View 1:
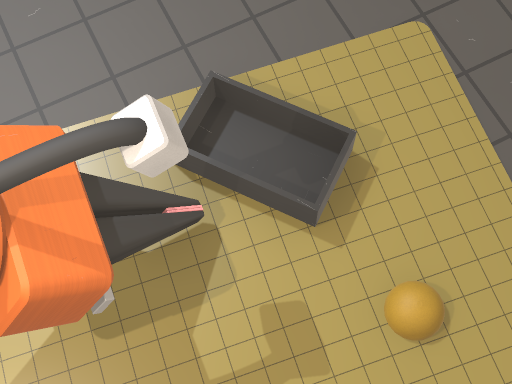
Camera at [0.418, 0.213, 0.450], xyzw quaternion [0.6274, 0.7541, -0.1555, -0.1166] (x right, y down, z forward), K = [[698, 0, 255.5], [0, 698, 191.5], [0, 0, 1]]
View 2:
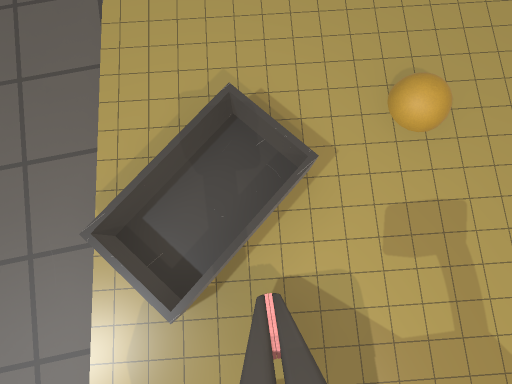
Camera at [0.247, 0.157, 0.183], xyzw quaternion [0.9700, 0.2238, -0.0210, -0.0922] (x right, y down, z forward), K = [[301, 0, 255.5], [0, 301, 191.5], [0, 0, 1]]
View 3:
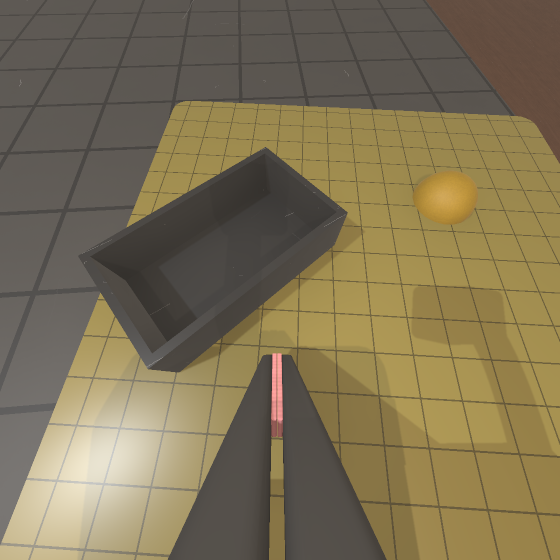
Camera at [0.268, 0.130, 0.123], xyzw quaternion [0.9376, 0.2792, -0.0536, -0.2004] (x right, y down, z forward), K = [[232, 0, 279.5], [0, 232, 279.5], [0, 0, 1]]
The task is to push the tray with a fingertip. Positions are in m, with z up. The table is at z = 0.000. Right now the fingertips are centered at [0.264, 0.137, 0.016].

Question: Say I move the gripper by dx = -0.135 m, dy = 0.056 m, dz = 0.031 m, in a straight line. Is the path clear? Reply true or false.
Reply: false

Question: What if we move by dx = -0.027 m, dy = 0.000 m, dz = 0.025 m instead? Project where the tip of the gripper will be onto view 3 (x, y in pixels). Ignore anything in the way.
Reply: [214, 312]

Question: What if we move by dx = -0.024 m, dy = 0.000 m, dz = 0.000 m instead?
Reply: [233, 330]
